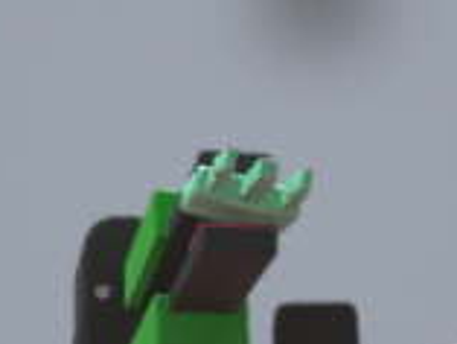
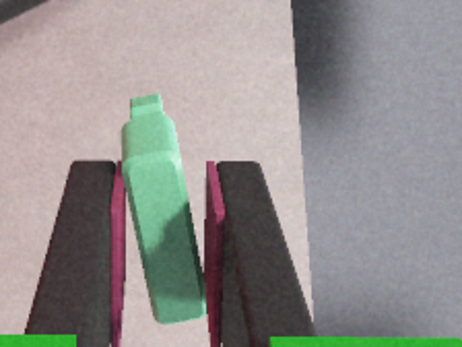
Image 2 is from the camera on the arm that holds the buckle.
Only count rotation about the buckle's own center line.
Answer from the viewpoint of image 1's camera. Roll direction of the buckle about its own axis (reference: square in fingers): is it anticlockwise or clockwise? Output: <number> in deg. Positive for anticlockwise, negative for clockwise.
-11
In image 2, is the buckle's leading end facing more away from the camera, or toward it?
Away
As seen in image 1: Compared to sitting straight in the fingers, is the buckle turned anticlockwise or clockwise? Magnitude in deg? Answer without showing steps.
11° clockwise
